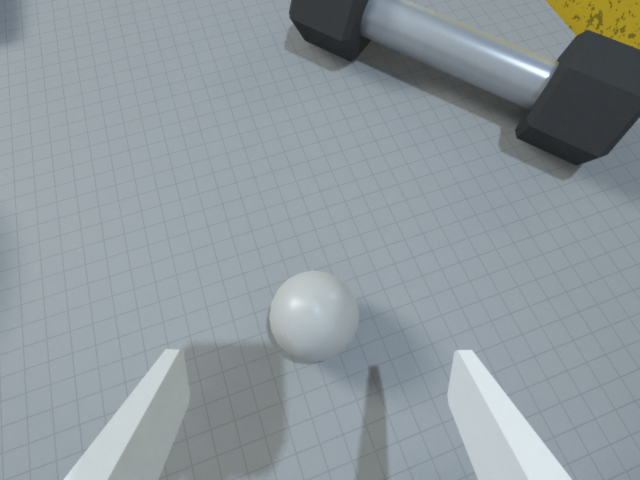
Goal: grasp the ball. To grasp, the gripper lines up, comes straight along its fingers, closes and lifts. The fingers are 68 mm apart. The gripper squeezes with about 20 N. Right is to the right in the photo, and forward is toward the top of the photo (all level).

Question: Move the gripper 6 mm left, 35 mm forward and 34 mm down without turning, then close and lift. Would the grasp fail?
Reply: Yes.
